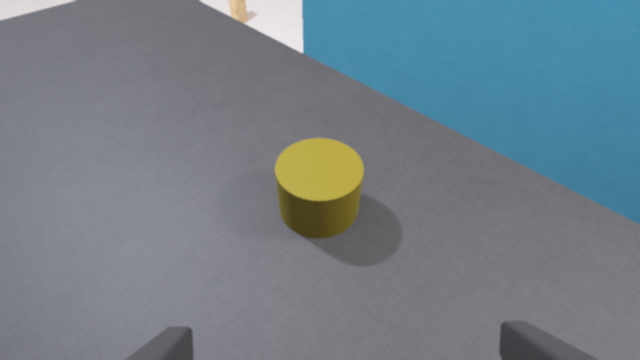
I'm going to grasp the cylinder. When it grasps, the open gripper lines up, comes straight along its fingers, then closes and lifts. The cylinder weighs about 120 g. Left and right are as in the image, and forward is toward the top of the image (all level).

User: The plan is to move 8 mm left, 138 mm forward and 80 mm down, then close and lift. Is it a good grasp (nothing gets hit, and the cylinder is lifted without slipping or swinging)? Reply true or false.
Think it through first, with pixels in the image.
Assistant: Open fingertips: (256, 180) and (380, 179)
Their height above the table: 37 mm
Way in: clear.
The fingers overlap it by 17 mm from their tips.
Width at the pads: 60 mm
Once gripped, the pads press on it about 5° from head-on.
Weight: about 120 g
Center of mass: (319, 187)
The pads can hold that.
Answer: true

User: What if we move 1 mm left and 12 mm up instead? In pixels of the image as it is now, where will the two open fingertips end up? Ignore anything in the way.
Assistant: (177, 328) and (511, 322)

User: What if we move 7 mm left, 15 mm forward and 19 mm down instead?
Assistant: (195, 319) and (445, 315)
